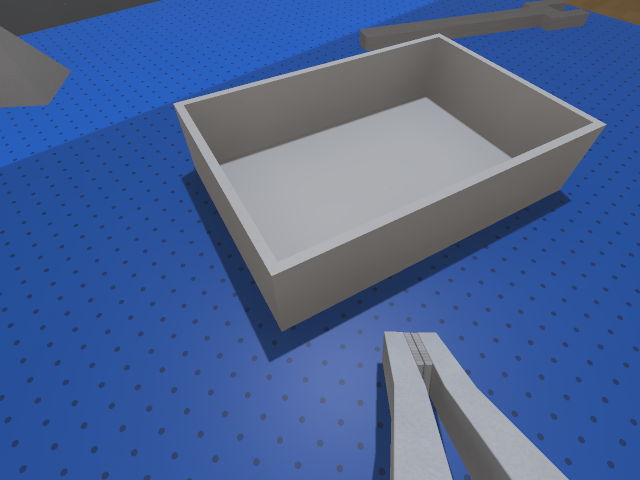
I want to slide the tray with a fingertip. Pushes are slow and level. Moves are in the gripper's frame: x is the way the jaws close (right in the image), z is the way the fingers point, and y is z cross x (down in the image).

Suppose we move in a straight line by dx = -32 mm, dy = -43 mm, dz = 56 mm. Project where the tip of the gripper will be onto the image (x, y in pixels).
(323, 204)

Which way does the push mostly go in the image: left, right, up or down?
up

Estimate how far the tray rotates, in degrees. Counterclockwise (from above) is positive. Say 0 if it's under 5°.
-21

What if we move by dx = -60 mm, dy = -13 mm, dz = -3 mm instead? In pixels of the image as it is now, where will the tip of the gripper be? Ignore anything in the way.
(236, 312)
